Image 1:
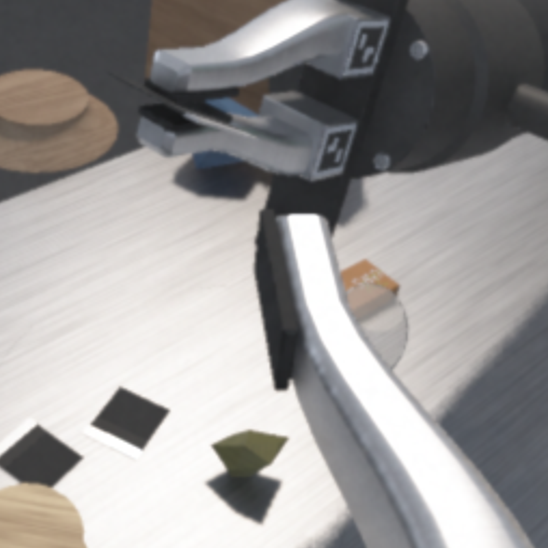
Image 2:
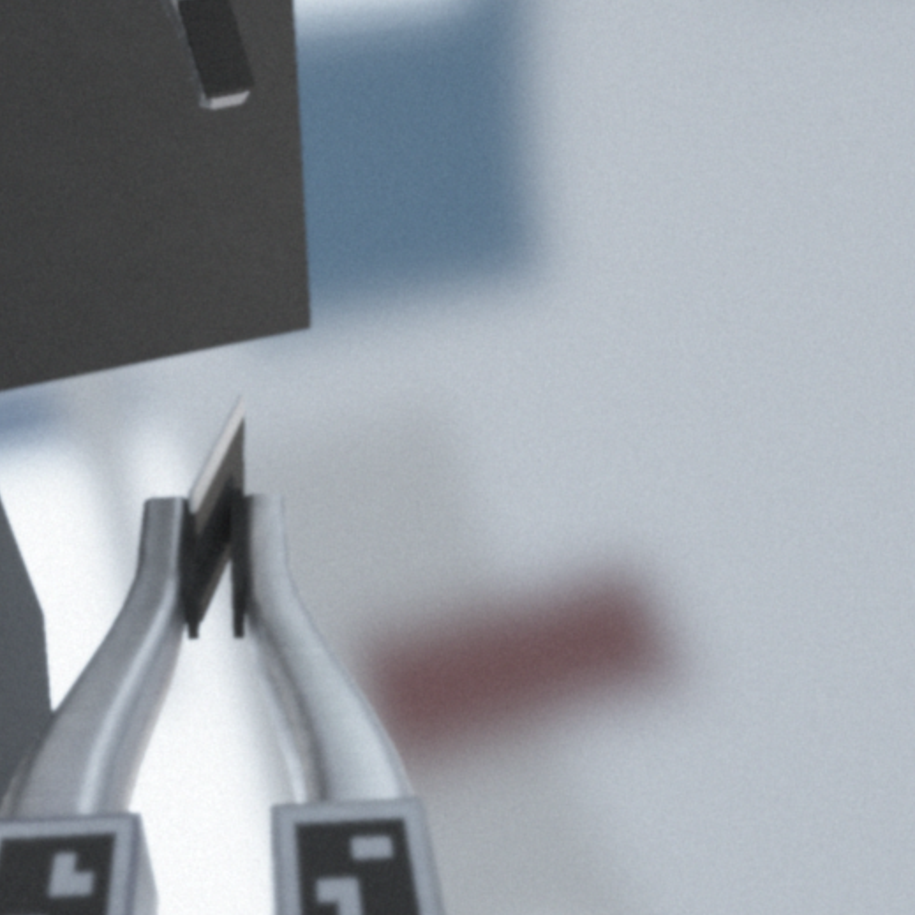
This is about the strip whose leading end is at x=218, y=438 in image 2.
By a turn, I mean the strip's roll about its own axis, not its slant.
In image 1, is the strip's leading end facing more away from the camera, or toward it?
toward
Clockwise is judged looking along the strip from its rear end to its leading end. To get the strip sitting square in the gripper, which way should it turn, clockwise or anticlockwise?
clockwise
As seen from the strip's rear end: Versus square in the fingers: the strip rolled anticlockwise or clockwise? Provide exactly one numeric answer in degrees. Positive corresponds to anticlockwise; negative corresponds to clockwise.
17
